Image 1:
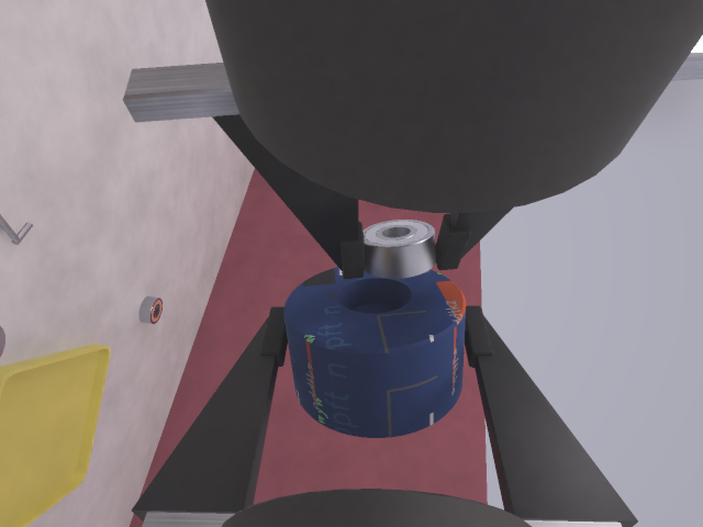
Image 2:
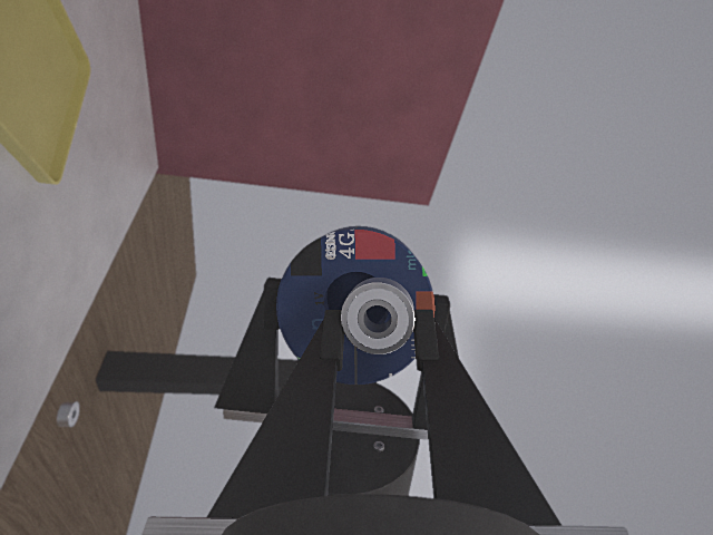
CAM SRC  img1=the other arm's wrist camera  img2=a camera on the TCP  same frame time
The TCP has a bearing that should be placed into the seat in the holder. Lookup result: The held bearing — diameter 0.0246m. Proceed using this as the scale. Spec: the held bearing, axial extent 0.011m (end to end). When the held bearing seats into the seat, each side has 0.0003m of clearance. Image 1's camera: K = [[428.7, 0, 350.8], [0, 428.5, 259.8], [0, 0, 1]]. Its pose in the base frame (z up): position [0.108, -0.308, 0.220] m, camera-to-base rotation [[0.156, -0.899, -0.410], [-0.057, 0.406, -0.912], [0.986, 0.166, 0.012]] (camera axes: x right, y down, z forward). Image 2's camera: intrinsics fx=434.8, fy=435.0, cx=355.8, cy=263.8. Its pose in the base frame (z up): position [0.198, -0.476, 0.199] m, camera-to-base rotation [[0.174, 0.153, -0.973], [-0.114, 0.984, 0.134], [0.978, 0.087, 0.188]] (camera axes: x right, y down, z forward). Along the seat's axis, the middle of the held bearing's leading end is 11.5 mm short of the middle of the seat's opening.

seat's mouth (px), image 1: (374, 294)
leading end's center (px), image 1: (398, 261)
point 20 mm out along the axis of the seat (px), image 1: (372, 240)
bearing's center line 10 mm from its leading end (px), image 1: (396, 234)
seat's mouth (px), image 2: (356, 304)
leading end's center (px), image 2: (379, 311)
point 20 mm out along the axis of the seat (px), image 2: (353, 317)
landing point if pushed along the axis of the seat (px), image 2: (379, 304)
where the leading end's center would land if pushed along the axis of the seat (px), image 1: (399, 292)
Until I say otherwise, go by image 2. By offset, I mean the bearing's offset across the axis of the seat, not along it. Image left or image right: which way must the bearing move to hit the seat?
Image left
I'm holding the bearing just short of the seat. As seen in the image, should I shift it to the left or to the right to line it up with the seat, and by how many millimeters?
To the left, 8.6 mm
